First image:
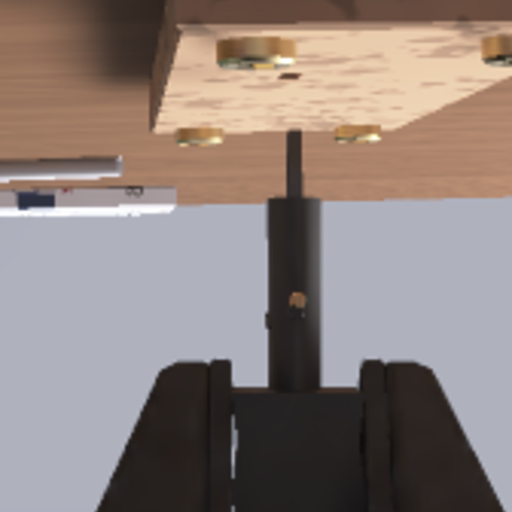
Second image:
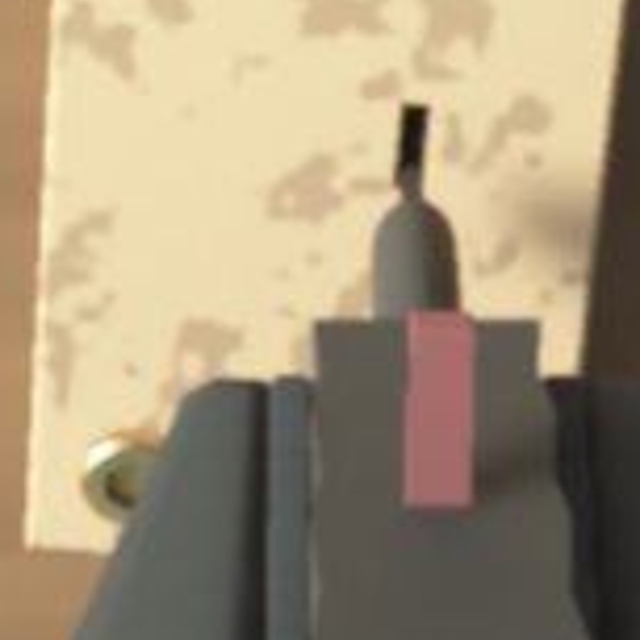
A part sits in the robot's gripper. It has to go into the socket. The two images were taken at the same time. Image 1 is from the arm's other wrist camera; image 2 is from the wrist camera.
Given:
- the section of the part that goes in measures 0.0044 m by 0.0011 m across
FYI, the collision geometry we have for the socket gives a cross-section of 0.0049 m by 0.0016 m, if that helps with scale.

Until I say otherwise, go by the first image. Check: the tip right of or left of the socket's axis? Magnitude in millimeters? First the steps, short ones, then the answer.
Tip at (293, 132), socket at (289, 76)
Gap along the axis ≈ 4.6 mm
Pushed straight in, it lands at (292, 75)
Its miss has a component of 2.6 px right
Scale that way ≈ 12.57 px/mm
Offset = 2.6 / 12.57 = 0.2 mm
=> 0.2 mm right
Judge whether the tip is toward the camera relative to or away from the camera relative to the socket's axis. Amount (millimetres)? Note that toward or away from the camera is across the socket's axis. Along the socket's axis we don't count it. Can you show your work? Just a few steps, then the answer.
The first image: tip at (293, 132), socket at (289, 76)
The second image: tip at (410, 205), socket at (413, 147)
Let g be the gap along the axis, d the offset away from the first image's camera, and s the offset to the right in the first image
s ≈ 0.2 mm
In the first image it looks 4.4 mm out along the axis: 0.99 g + 0.11 d = 4.4
In the second image it looks 2.9 mm out along the axis: 0.41 g - 0.91 d + 0.01 s = 2.9
Solving: g = 4.6 mm, d = -1.1 mm
=> 1.1 mm toward
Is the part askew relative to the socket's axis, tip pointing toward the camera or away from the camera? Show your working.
If it were straight, the part would be seen about 86° from end-on
It's seen about 83° from end-on
Its rear end leans 86 - 83 = 3° toward the camera, so its tip points away from the camera
=> Away
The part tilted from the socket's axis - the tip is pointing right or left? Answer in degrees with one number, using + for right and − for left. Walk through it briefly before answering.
Tip at (293, 132)
20 mm back along its center line: (295, 390)
If it were straight, that would be at (300, 390)
The difference has a component of 5.6 px left
At about 12.97 px/mm, that's 5.6 / 12.97 = 0.4 mm
Its rear end leans asin(0.4 / 20) = 1° that way, so its tip points right
=> +1
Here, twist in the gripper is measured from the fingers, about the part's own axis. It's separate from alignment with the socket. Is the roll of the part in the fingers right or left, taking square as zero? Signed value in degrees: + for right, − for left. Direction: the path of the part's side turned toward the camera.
0
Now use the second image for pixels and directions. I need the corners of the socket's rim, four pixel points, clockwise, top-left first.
(401, 102), (433, 105), (424, 191), (393, 189)
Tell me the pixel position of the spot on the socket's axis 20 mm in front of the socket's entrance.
(417, 333)
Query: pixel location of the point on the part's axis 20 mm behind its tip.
(424, 422)
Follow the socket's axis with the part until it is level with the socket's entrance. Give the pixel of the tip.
(409, 167)
